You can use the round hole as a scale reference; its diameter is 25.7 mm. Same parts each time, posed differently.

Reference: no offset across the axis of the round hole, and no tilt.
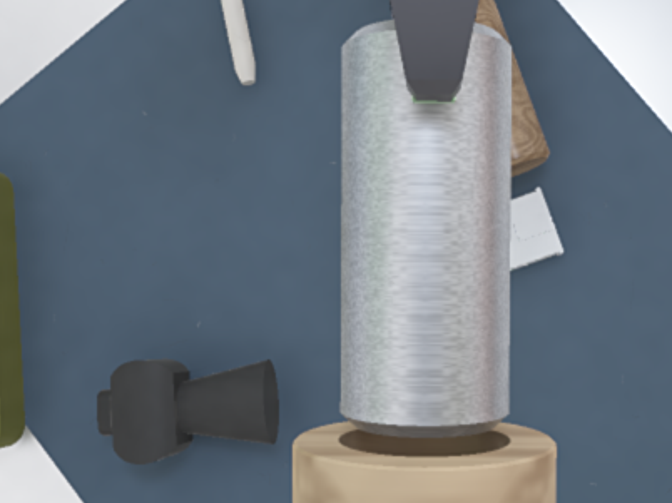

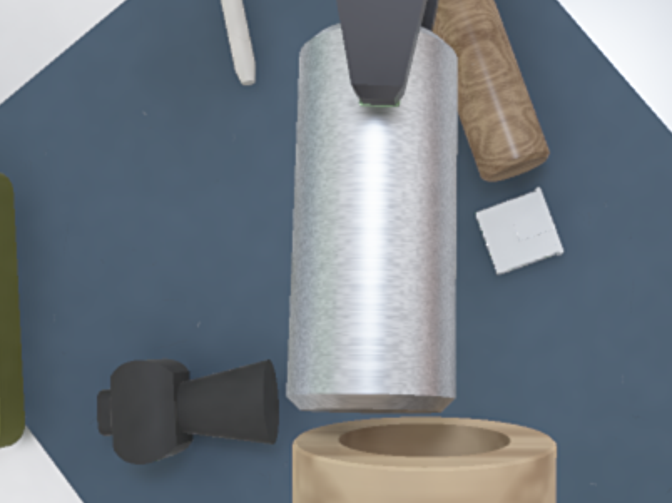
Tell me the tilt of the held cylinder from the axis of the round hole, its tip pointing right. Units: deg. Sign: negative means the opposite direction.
-0.7
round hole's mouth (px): (424, 438)
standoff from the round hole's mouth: 4.0 mm

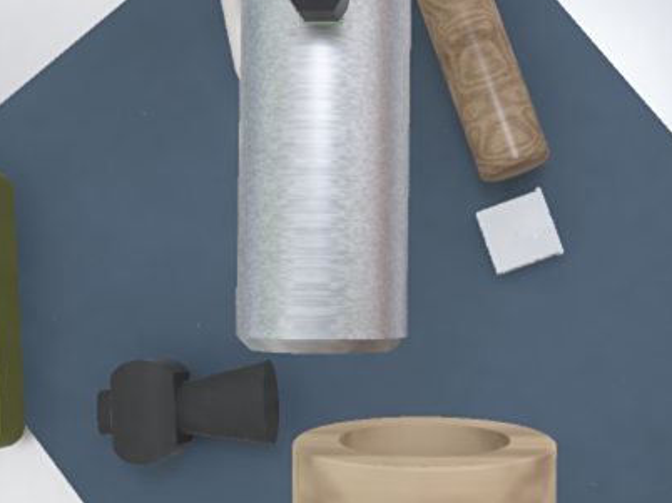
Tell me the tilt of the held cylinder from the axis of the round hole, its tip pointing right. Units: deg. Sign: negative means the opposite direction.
-0.4
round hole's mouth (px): (424, 438)
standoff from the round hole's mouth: 13.3 mm

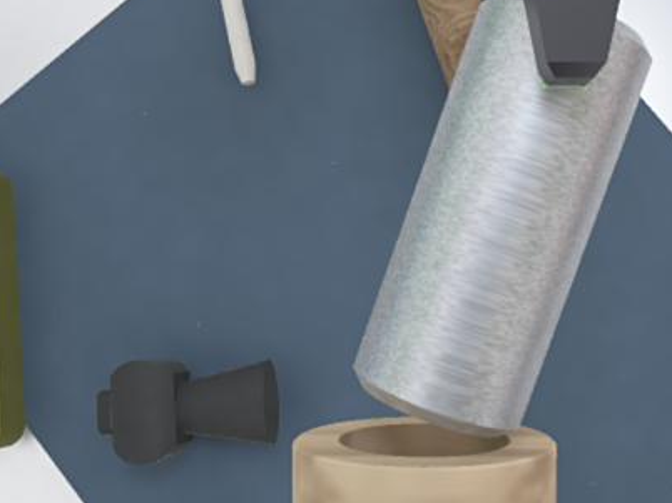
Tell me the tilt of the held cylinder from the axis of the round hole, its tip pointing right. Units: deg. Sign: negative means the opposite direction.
-19.1
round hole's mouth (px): (424, 438)
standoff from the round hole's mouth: 5.6 mm

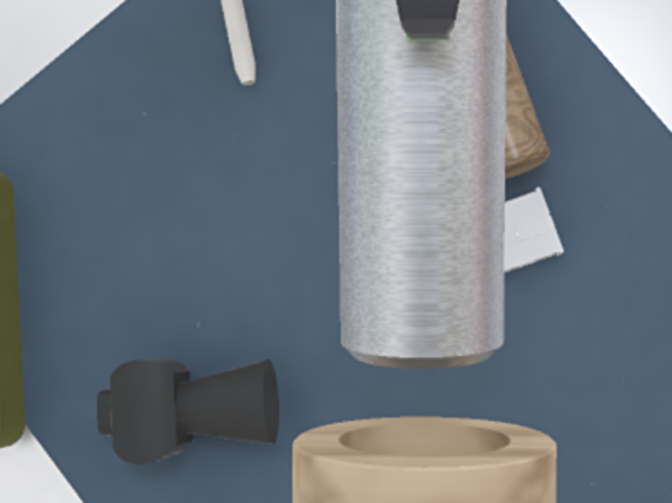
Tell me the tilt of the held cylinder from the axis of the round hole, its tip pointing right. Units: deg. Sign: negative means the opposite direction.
0.5
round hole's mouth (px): (424, 438)
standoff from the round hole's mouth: 12.1 mm

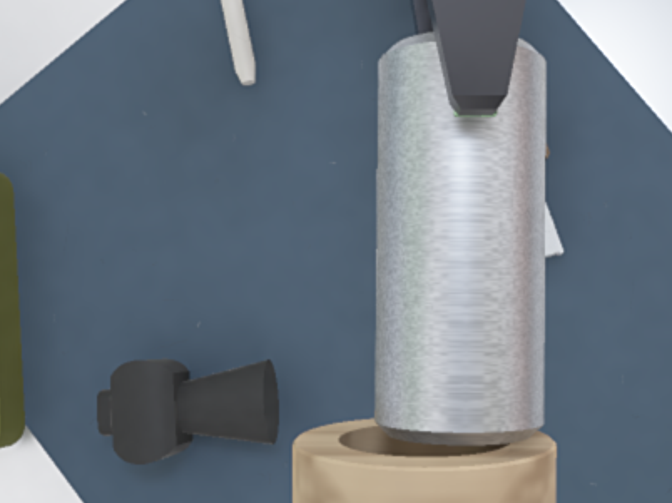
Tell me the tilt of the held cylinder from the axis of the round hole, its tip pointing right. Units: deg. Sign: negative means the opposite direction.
-0.1
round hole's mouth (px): (424, 438)
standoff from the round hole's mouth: 0.7 mm

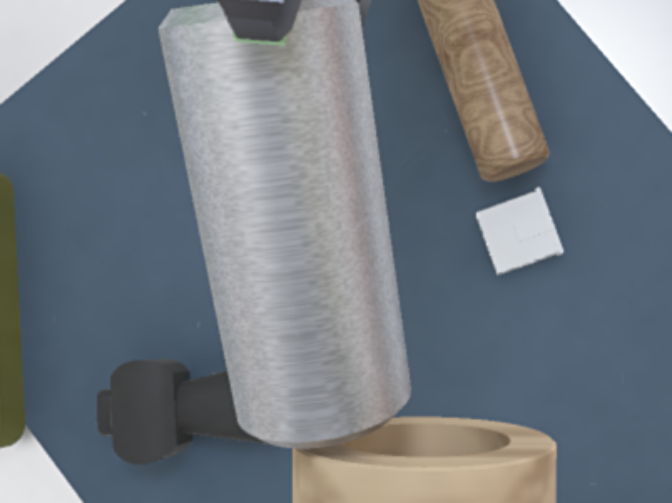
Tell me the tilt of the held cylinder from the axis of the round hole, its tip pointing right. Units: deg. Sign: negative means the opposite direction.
8.1
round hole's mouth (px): (424, 438)
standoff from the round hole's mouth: 4.5 mm

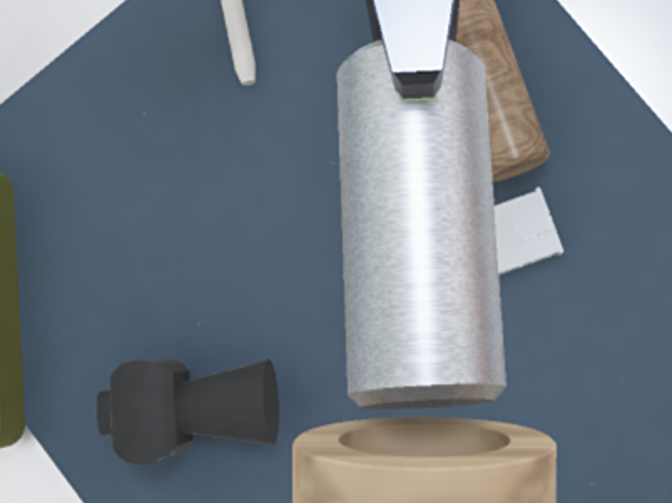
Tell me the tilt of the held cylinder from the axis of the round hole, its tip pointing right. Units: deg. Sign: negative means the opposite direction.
3.3
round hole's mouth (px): (424, 438)
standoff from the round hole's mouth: 3.9 mm
